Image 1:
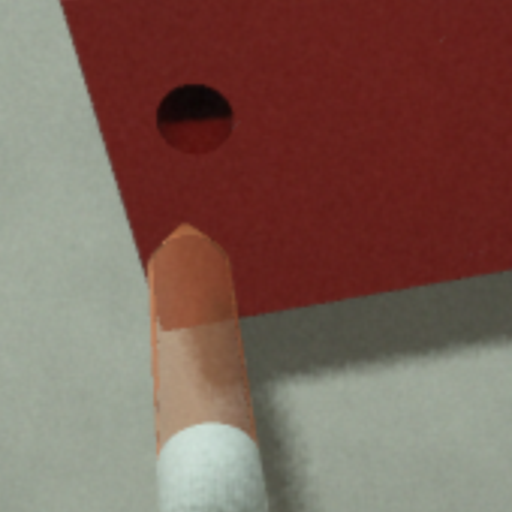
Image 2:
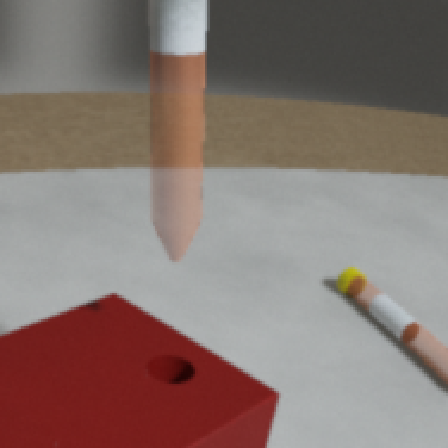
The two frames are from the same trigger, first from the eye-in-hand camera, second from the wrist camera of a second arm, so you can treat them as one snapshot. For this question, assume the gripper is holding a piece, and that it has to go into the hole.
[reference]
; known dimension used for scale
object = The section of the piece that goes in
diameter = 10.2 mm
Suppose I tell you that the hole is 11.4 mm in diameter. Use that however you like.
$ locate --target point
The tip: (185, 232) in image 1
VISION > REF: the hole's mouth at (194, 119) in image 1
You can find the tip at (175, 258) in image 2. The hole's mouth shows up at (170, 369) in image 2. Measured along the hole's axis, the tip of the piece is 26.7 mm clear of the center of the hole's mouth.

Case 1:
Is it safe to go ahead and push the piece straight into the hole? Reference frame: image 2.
Not yet. Swing the piece's tail end 5 degrees to the right and 4 degrees further from the camera, pivoting on its tip. Move the piece 2 mm to the right and 3 mm nearer to the camera. Then push it straight in.
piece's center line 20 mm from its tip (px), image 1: (194, 320)
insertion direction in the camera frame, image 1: [0.00, -0.51, 0.86]
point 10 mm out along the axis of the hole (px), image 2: (175, 332)
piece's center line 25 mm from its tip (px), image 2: (177, 148)
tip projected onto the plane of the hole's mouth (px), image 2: (163, 361)
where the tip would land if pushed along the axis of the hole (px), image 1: (194, 140)
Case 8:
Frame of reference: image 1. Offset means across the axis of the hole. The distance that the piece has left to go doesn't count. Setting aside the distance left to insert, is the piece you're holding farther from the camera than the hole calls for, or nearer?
Farther
